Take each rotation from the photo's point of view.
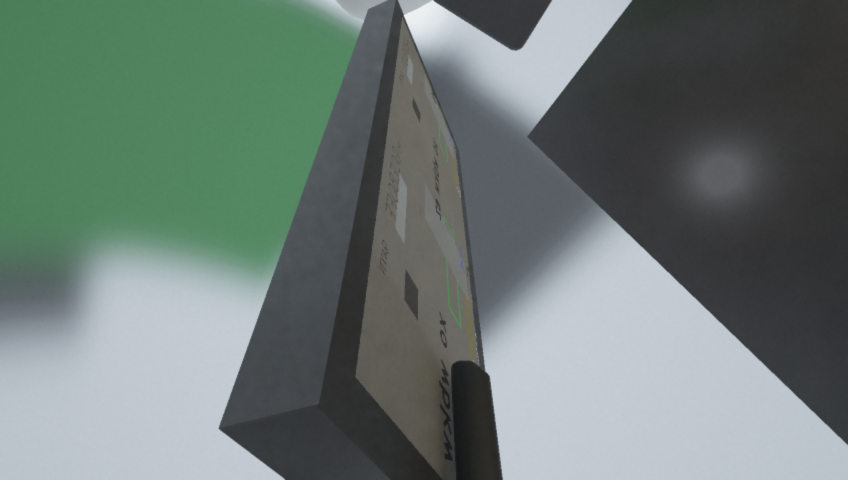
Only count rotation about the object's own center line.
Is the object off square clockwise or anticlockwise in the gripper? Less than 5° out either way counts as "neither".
anticlockwise
